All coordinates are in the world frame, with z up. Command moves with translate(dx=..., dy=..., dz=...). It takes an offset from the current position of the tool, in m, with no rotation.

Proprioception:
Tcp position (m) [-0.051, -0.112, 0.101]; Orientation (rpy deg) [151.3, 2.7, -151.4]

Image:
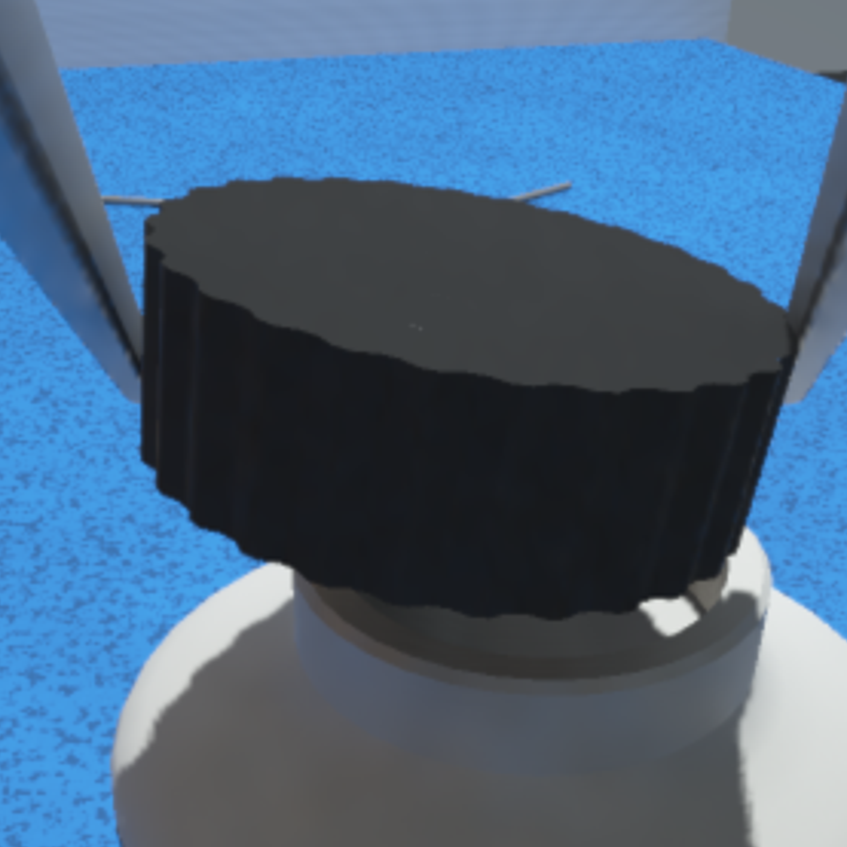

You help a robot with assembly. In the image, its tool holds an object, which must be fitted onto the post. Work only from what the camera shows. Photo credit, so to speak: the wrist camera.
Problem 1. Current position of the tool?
[-0.051, -0.112, 0.101]

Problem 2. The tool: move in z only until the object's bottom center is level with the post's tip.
translate(dx=0.000, dy=0.000, dz=-0.012)

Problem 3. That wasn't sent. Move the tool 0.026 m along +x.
translate(dx=0.026, dy=0.000, dz=0.000)
